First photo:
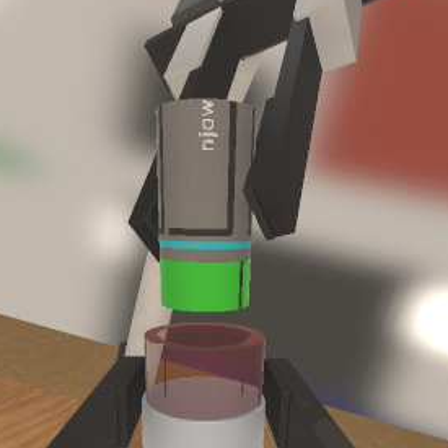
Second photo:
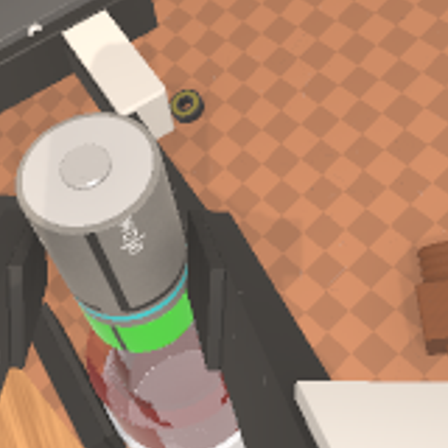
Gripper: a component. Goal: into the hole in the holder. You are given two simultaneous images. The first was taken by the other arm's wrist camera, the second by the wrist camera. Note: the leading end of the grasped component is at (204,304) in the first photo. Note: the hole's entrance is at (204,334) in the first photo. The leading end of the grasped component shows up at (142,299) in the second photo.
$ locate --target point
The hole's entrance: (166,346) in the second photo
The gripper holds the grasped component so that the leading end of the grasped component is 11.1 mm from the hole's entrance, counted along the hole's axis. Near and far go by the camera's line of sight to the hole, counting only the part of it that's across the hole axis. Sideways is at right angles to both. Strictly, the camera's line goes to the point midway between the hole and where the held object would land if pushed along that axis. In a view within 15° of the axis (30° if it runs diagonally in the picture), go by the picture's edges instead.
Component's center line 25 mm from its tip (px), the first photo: (205,214)
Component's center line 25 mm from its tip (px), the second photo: (118,242)
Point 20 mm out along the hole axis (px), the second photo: (150,309)
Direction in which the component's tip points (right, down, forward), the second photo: [0.23, 0.53, 0.82]
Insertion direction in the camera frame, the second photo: [0.23, 0.52, 0.82]
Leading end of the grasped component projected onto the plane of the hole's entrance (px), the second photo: (151,319)
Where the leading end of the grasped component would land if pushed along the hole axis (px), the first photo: (204,340)
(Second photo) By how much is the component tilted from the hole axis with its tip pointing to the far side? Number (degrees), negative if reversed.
-0.7
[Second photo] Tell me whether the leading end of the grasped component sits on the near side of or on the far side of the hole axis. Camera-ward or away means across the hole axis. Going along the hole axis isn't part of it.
Far side
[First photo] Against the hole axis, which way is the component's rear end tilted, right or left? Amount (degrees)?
0.4° left
